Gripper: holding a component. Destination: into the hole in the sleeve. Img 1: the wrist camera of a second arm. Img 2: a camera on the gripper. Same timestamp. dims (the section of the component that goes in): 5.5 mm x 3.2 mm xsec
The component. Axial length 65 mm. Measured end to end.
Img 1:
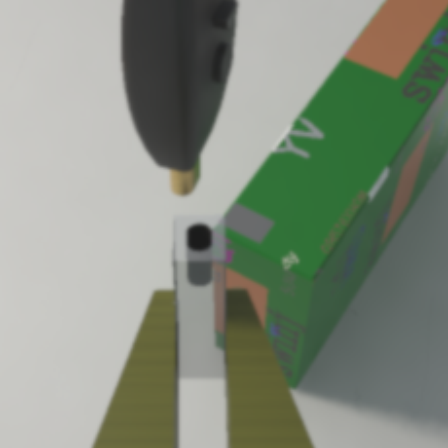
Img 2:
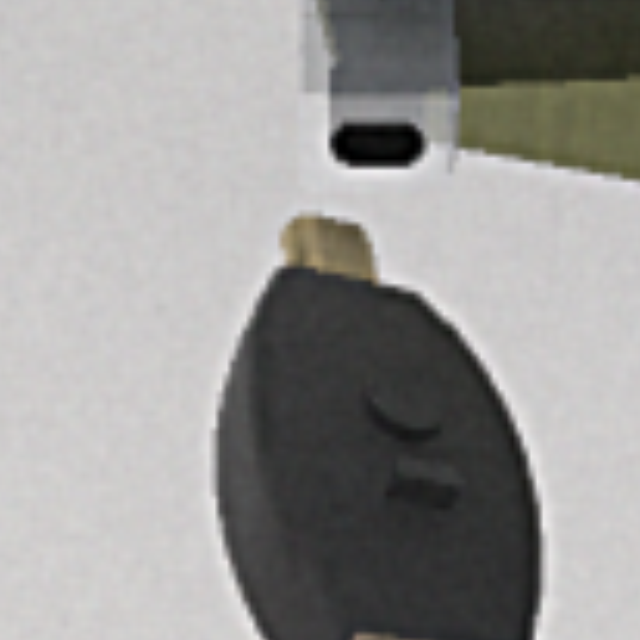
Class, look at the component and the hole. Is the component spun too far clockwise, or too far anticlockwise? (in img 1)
clockwise
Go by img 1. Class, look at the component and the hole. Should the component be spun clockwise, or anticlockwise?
anticlockwise
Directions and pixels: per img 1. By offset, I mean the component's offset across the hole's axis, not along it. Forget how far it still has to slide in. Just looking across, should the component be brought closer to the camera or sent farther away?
closer
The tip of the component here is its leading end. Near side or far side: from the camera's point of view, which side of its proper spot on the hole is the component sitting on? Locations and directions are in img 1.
Far side
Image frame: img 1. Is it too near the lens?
No
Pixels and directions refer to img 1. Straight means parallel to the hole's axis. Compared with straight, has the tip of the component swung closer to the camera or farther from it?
farther
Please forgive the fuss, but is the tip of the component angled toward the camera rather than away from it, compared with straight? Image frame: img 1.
No
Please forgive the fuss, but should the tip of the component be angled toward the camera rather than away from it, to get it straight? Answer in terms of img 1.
Yes
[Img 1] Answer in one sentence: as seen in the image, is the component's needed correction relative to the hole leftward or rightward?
Its needed correction is rightward.
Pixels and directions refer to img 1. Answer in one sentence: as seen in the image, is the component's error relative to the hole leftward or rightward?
Its error is leftward.
